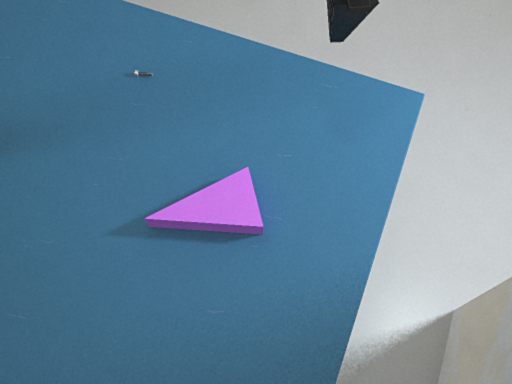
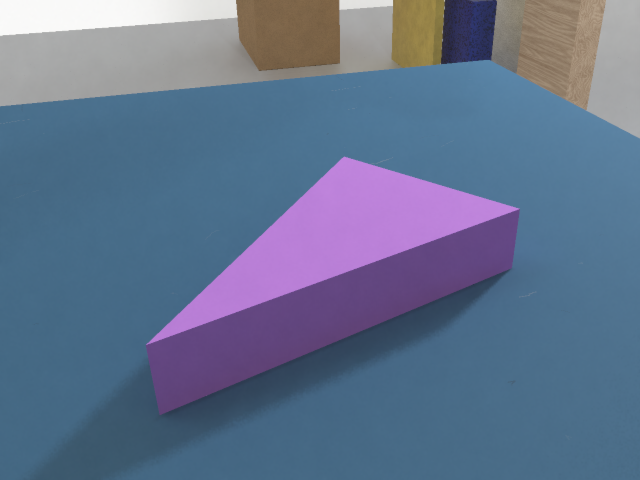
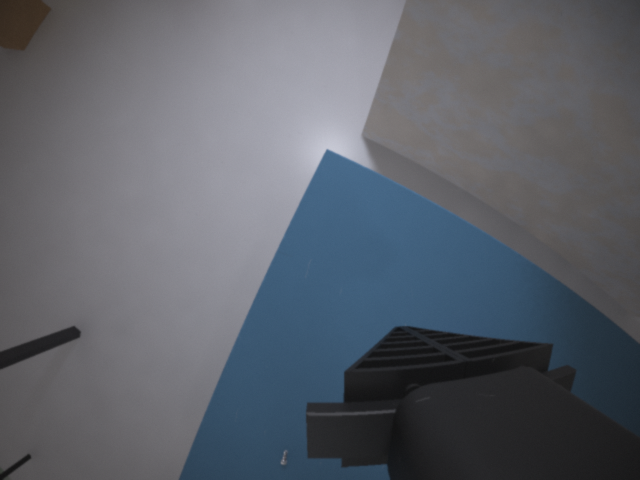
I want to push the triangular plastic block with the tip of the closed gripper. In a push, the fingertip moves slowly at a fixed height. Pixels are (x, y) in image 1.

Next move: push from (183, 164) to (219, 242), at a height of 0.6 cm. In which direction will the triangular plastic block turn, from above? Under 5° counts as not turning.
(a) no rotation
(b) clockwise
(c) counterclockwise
c
